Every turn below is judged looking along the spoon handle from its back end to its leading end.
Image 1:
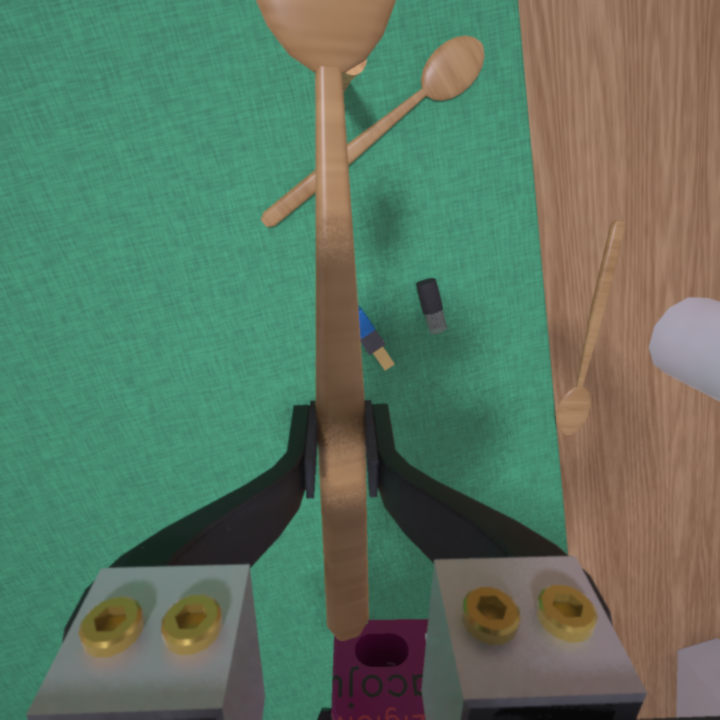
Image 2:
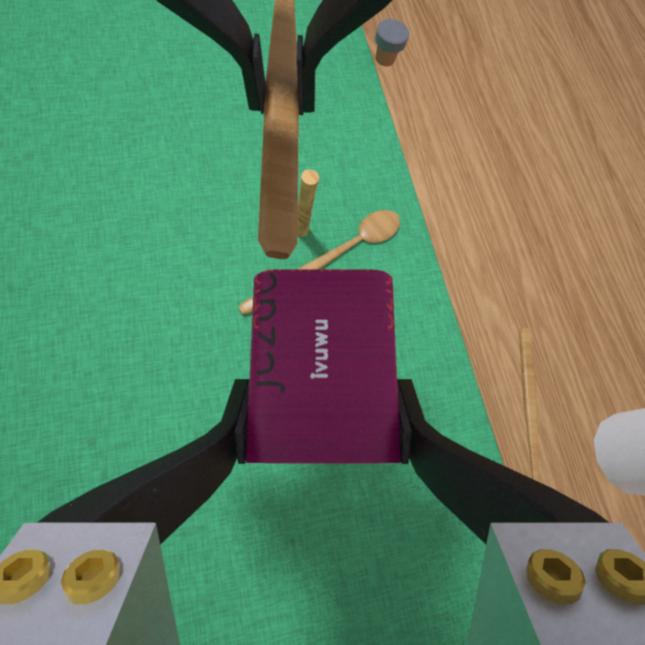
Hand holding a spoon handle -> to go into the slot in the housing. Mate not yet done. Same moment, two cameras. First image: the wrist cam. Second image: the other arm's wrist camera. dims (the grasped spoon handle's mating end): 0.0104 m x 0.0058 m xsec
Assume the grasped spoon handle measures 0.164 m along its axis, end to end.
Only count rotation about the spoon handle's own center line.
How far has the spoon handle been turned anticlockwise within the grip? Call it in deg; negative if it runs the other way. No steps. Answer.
+18

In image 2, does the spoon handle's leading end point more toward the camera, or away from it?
toward
